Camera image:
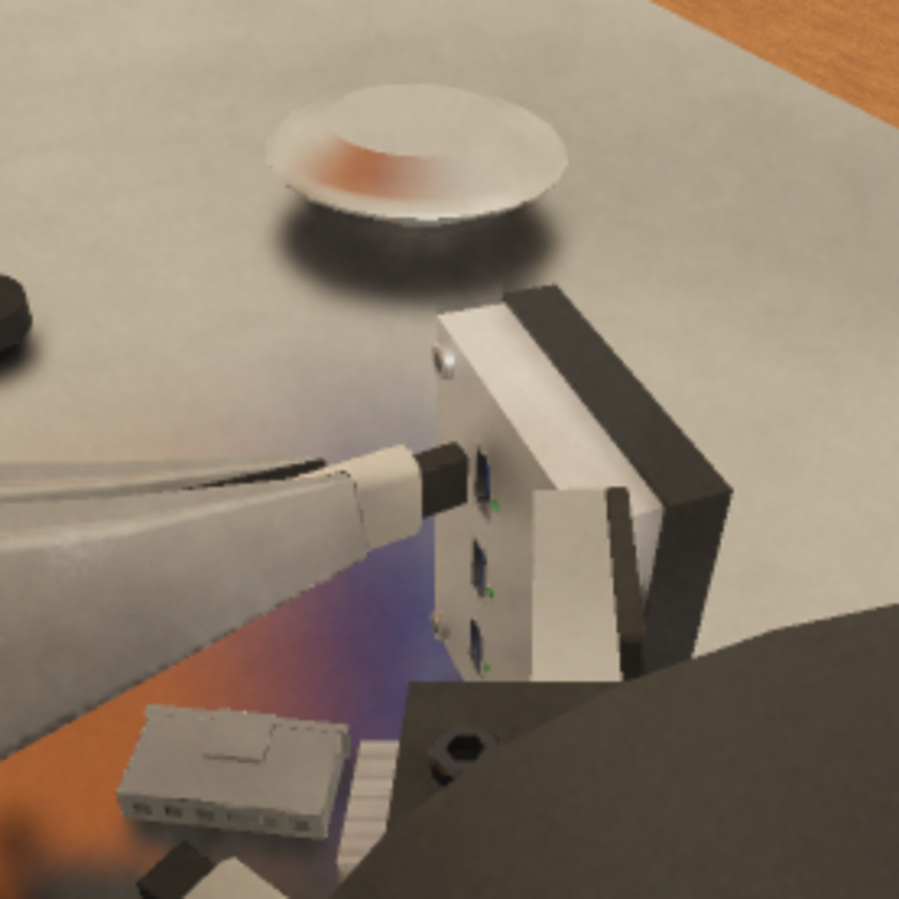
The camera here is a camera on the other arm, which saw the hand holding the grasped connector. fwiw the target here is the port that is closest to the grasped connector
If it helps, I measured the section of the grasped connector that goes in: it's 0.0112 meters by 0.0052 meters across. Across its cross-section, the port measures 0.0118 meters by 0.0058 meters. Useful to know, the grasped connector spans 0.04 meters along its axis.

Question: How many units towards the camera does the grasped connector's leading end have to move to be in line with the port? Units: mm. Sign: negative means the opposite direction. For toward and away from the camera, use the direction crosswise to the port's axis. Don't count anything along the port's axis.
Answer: 4.5

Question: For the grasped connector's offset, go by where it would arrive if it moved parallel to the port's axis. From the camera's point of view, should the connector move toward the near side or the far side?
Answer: Toward the near side.

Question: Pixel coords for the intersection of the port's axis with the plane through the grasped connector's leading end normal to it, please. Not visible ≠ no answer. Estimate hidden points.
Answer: (473, 486)

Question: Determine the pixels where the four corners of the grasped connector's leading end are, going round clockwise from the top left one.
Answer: (455, 438), (469, 457), (467, 505), (453, 487)

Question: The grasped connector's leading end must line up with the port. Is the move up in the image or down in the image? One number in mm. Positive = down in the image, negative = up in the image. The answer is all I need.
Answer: 2.8

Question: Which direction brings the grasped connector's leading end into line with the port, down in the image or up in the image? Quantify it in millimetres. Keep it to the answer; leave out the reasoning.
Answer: down, 2.8 mm

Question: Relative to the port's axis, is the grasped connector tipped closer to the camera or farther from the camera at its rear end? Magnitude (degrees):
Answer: closer, 4 degrees

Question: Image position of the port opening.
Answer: (483, 484)

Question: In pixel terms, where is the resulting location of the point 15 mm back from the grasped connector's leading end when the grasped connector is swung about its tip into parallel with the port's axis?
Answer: (377, 491)

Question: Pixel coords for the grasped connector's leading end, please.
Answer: (461, 472)

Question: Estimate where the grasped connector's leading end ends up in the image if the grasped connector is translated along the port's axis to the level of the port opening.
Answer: (471, 470)

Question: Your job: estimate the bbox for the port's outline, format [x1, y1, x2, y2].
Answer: [475, 446, 491, 521]

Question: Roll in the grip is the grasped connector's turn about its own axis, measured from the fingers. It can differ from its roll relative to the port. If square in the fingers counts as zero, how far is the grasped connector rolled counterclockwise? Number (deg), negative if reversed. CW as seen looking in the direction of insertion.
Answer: -32

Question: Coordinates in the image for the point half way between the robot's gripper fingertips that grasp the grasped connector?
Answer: (342, 501)

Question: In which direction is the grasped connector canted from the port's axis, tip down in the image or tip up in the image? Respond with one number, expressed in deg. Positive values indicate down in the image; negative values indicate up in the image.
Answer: -5

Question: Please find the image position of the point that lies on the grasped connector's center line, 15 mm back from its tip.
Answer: (381, 499)

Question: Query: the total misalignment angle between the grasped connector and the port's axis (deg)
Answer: 6 degrees
